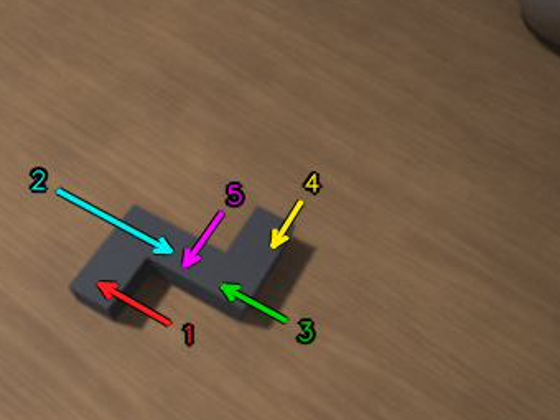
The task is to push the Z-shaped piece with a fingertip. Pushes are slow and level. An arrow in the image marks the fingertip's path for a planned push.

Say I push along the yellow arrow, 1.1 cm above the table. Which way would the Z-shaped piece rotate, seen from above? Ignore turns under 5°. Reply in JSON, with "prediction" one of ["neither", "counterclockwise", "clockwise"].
{"prediction": "clockwise"}
